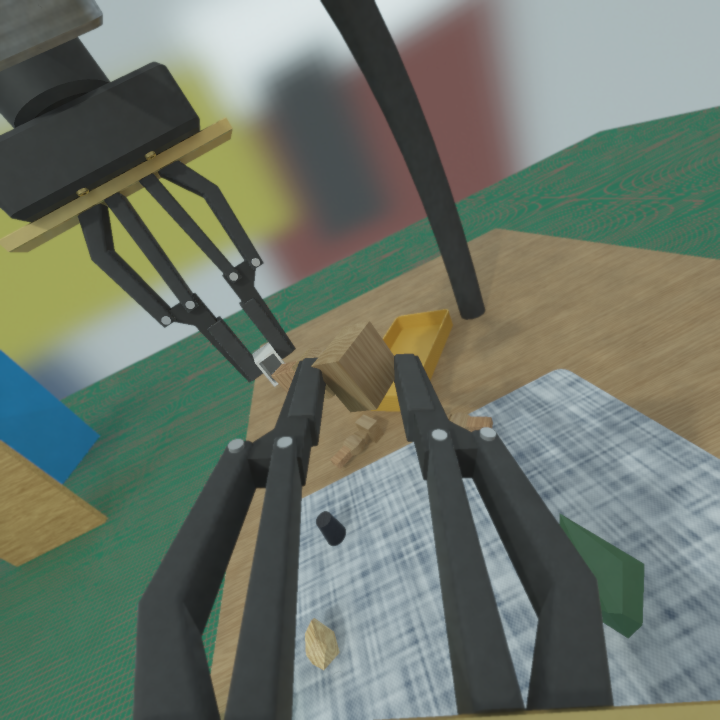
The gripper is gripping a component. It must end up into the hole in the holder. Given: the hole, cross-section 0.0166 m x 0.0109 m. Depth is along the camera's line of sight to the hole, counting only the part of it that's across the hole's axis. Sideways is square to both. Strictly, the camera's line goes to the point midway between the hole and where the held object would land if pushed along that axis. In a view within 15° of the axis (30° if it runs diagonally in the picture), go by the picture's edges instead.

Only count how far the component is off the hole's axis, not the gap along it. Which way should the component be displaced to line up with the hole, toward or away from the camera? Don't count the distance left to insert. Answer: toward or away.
toward
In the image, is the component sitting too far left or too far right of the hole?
Right
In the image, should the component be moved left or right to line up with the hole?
Left
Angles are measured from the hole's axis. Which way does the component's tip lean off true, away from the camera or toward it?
Away
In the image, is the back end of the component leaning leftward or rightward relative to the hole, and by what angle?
Rightward, 28°
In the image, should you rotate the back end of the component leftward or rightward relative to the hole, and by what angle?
Leftward, 28°
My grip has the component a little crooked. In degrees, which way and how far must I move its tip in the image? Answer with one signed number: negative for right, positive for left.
-28°
